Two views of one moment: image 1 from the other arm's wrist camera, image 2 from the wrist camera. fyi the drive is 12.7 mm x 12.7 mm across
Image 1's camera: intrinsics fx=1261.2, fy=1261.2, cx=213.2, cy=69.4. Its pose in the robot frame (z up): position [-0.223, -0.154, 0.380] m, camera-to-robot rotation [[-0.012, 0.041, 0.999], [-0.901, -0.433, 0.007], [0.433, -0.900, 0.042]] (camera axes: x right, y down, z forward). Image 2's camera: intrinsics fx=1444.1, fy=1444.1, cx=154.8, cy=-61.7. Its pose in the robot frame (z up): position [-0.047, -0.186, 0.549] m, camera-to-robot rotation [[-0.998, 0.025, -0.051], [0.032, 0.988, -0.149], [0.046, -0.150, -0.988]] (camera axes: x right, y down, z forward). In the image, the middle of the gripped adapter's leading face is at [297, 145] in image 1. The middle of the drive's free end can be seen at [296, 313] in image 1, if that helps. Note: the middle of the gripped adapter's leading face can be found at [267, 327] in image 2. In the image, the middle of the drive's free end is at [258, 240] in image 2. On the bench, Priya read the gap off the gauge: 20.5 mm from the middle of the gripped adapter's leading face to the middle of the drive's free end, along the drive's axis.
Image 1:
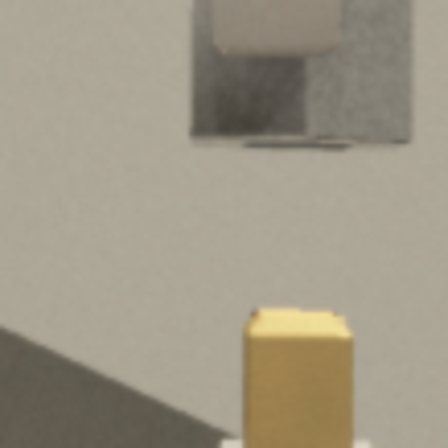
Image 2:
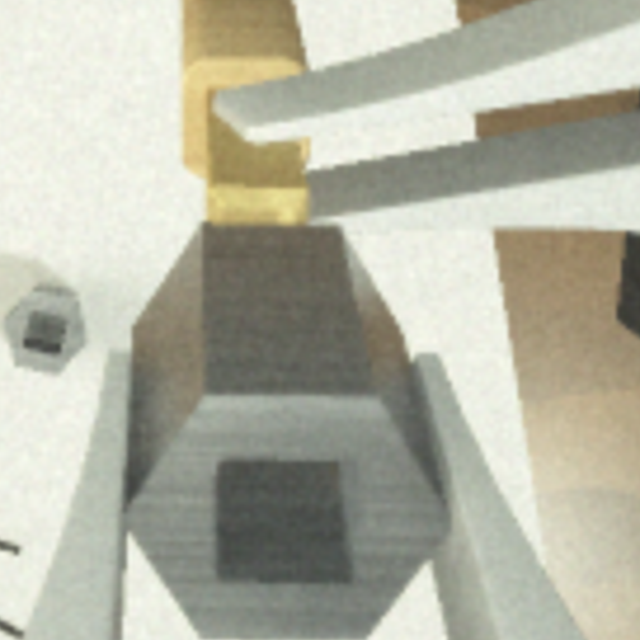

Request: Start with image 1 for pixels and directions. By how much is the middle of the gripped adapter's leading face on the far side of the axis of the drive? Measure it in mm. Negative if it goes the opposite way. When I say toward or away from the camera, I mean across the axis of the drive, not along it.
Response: 0.0
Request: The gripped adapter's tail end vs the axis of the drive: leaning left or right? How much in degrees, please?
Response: 0°
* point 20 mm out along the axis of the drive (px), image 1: [297, 149]
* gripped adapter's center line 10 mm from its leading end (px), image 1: [297, 65]
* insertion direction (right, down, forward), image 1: [-0.01, 0.99, -0.12]
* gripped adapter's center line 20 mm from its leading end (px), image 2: [278, 436]
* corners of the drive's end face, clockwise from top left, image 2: [217, 201], [301, 202], [298, 278], [215, 276]
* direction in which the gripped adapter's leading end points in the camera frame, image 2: [0.02, -0.28, 0.96]
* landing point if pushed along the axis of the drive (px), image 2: [258, 240]
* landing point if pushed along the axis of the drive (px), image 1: [296, 313]
